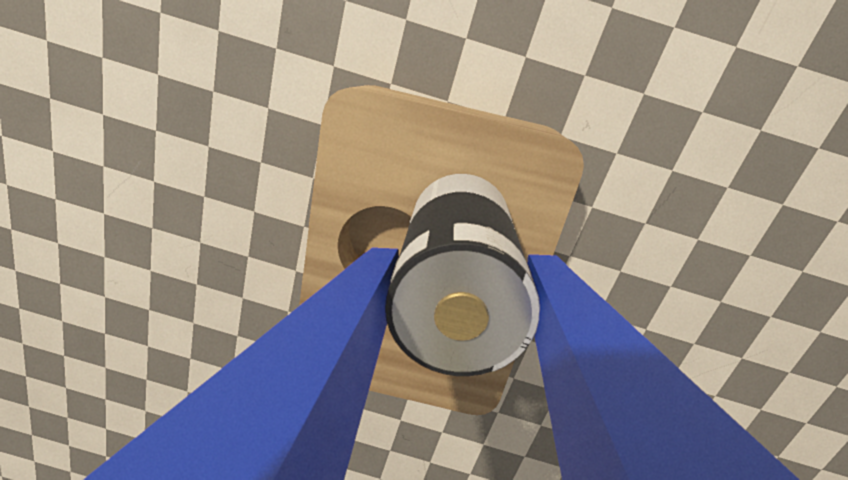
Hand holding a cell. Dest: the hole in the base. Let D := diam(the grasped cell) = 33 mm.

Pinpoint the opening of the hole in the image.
[383, 250]
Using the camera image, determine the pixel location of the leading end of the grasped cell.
[460, 220]
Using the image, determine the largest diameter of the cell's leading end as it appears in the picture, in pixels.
96 px
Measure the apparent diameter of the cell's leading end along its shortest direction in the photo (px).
90 px
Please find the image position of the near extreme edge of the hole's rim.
[394, 208]
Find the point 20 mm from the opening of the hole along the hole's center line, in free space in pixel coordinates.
[371, 274]
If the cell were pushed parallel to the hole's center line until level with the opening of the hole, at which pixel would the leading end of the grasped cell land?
[460, 219]
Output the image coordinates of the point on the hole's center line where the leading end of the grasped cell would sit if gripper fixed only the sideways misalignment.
[382, 252]
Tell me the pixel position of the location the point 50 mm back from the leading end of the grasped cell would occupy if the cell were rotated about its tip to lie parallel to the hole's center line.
[456, 288]
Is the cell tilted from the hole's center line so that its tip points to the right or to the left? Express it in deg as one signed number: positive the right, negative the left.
-1
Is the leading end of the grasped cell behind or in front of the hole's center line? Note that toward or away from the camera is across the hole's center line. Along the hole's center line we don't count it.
In front
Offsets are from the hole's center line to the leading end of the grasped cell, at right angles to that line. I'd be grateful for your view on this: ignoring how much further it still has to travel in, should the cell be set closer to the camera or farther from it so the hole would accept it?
farther
